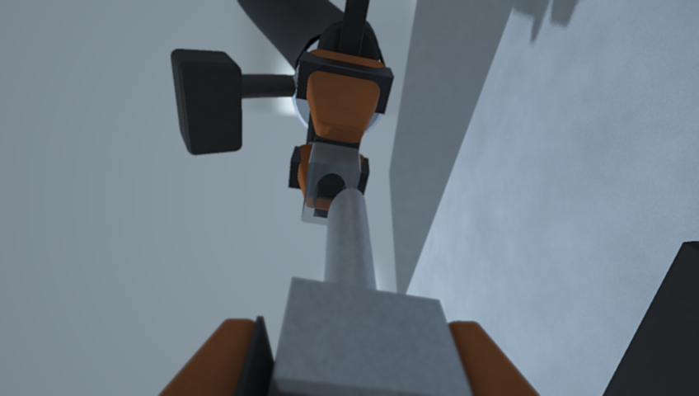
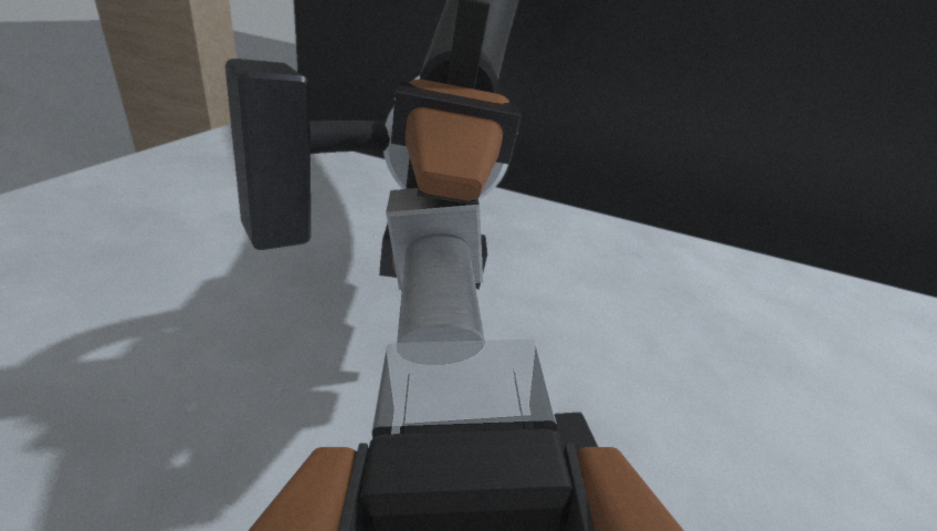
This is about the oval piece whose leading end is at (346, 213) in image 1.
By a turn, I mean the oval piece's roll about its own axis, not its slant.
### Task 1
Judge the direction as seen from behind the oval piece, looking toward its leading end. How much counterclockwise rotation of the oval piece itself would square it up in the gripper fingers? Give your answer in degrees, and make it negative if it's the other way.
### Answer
14

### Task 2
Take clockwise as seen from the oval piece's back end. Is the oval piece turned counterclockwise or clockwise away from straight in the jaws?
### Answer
clockwise

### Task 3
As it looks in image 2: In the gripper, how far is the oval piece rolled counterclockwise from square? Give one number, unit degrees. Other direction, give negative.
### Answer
14
